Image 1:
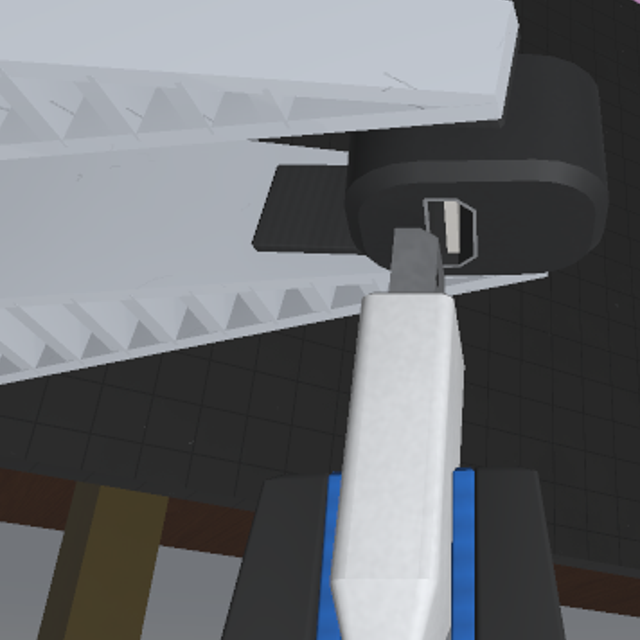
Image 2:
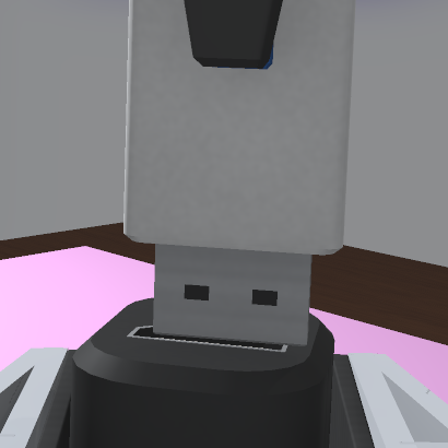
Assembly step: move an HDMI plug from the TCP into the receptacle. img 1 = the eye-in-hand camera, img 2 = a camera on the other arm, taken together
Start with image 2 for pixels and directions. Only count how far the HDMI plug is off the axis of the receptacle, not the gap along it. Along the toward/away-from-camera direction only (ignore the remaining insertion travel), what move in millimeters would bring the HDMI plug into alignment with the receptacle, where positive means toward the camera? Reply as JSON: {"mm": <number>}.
{"mm": -3.8}

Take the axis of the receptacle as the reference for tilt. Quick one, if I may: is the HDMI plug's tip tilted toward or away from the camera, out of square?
Away

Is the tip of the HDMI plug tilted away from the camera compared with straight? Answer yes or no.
yes

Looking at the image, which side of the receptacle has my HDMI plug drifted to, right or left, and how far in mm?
Right, 2.0 mm

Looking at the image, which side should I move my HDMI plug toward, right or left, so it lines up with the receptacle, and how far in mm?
Left, 2.0 mm

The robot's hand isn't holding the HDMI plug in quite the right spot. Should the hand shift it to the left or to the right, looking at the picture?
It should shift it to the left.
